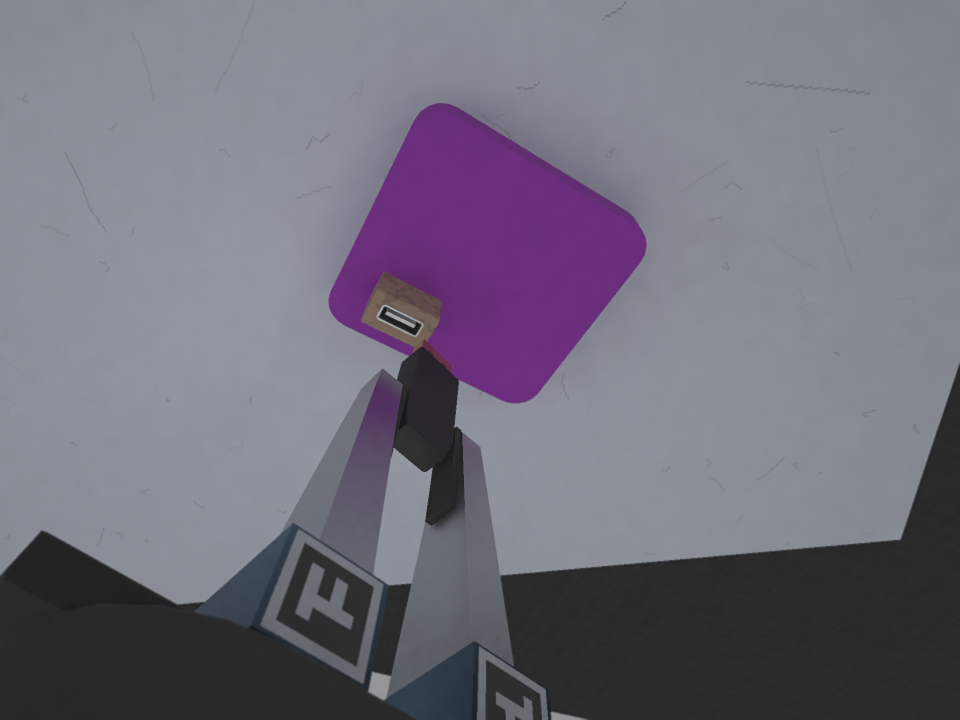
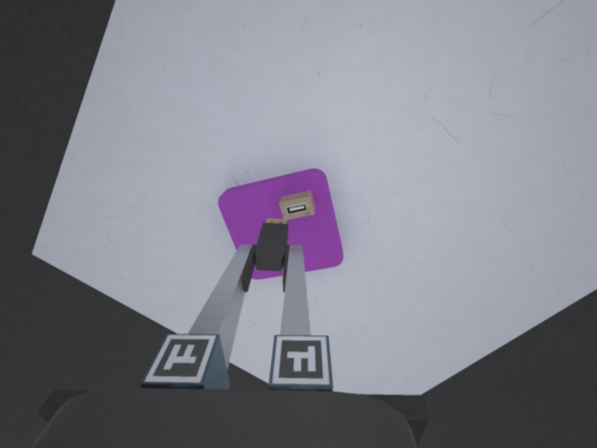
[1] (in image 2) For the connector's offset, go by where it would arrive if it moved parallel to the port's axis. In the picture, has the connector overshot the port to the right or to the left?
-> It has overshot to the left.

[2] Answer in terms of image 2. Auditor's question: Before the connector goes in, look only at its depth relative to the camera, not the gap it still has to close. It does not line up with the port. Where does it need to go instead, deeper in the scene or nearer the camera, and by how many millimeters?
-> Nearer the camera, 7 mm

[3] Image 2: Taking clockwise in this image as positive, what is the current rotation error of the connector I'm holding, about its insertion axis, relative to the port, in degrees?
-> +17.6°

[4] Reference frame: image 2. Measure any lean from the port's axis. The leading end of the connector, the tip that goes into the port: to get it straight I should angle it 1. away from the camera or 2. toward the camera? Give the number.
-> 1

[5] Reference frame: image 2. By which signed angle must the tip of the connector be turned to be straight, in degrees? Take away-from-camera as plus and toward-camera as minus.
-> +1.6°

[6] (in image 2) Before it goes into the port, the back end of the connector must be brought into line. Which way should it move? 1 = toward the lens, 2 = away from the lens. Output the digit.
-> 1

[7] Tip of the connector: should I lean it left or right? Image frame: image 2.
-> Right.

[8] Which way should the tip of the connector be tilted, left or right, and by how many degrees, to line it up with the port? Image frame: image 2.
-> Right, 4.0 degrees

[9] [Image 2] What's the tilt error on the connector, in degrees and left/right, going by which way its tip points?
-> 4.0° left

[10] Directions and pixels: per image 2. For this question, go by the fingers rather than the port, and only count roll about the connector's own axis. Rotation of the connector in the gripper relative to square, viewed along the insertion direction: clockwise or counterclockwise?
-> Clockwise

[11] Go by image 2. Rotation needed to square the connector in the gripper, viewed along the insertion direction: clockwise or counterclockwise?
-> Counterclockwise
